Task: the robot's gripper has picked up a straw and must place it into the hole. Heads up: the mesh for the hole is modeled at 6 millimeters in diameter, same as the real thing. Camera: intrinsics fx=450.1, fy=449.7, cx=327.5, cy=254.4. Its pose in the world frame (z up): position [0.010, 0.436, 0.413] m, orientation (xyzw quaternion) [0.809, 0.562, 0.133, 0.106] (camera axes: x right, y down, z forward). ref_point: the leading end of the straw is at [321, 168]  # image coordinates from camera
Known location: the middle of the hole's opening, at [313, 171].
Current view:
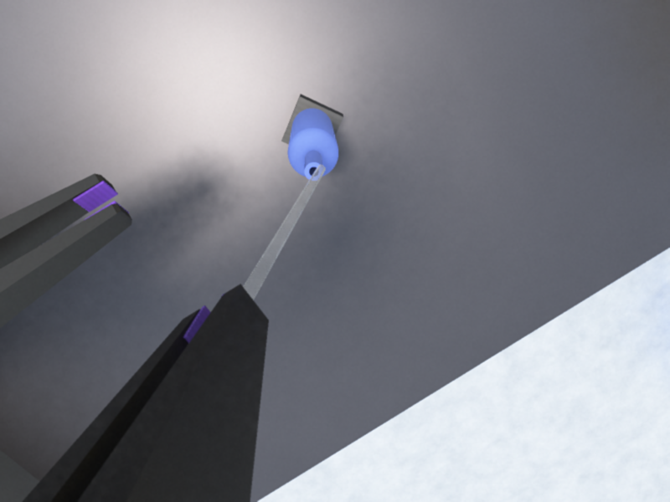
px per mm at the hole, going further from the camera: 1.6
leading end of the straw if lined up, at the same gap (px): [314, 176]
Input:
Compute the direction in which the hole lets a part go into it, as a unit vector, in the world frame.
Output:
[-0.10, 0.10, -0.99]
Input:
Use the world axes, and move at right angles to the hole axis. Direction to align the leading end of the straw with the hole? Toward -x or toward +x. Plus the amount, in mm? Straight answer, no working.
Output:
3 mm +x
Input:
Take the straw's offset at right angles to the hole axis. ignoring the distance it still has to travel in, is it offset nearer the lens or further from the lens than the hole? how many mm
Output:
nearer the lens, 5 mm
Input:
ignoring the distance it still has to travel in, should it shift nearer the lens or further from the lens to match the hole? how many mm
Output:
further from the lens, 5 mm
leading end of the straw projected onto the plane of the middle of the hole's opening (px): [320, 163]
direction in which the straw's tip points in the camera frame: [0.15, -0.45, 0.88]
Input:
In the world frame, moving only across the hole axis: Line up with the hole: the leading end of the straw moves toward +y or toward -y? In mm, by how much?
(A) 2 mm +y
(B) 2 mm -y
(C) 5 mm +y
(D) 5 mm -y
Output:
D
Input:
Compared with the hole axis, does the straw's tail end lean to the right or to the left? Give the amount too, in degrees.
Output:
10.9° left
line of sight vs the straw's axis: 18.7°
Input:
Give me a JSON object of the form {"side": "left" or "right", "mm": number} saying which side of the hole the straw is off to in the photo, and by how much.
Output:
{"side": "right", "mm": 4}
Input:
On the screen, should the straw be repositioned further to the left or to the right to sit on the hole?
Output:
It should be repositioned further to the left.
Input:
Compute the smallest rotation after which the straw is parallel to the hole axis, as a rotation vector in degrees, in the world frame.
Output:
[-11, 3, 1]
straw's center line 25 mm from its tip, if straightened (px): [322, 181]
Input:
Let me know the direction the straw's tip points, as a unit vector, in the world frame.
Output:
[-0.05, 0.28, -0.96]
